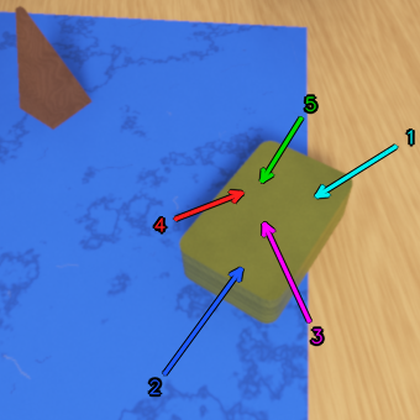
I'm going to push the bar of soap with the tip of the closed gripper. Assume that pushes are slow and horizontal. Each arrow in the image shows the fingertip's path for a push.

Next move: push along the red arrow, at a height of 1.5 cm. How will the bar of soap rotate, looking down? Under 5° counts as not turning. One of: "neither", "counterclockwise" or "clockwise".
clockwise
